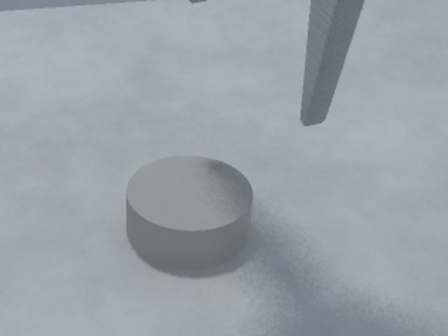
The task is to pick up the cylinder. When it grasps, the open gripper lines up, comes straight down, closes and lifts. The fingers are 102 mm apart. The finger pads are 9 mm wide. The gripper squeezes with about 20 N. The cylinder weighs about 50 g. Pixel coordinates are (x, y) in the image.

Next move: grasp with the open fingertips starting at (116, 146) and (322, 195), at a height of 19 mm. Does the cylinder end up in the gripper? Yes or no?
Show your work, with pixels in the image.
Way in: clear.
The fingers overlap it by 3 mm from their tips.
They meet a corner or a slope.
That's too steep for friction to hold.
Answer: No
